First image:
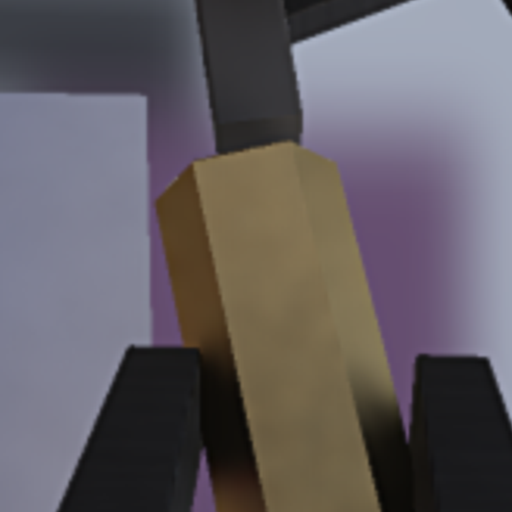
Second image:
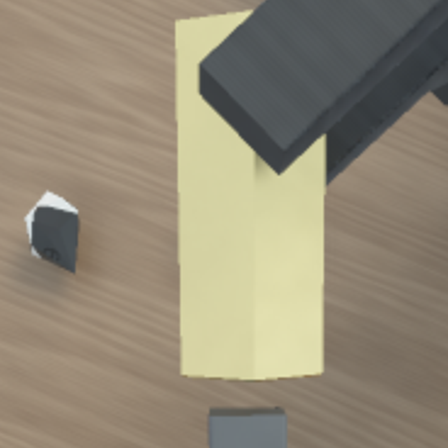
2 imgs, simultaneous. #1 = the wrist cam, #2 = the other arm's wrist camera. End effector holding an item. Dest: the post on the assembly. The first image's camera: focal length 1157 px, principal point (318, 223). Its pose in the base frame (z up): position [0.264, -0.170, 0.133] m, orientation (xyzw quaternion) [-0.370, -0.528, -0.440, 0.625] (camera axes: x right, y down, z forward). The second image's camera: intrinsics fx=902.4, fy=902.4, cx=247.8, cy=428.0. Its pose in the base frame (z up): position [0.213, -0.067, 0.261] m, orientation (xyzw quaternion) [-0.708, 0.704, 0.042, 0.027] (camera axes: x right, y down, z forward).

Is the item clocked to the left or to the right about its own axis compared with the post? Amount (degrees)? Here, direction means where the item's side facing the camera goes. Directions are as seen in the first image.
left, 2 degrees
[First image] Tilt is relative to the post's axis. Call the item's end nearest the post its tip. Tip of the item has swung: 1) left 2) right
1
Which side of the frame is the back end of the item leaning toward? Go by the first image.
Right
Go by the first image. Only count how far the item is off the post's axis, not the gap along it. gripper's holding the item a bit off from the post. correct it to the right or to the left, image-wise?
to the right
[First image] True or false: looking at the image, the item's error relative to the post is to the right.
False
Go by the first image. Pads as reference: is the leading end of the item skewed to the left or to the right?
left
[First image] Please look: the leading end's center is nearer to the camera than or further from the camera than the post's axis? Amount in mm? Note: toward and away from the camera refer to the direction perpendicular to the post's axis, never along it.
nearer, 0.5 mm
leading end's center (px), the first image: (245, 179)
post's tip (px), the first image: (258, 136)
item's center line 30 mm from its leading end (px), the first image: (308, 455)
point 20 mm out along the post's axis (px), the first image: (287, 313)
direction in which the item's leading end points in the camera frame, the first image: [-0.23, -0.92, 0.31]
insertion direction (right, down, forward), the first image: [-0.16, -0.94, 0.31]
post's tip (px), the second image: (246, 411)
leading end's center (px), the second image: (249, 371)
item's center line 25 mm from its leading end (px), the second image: (249, 167)
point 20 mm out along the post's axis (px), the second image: (245, 249)
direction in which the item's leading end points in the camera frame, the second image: [0.00, 0.98, 0.20]
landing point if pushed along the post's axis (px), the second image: (249, 409)
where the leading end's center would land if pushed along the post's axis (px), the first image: (238, 137)
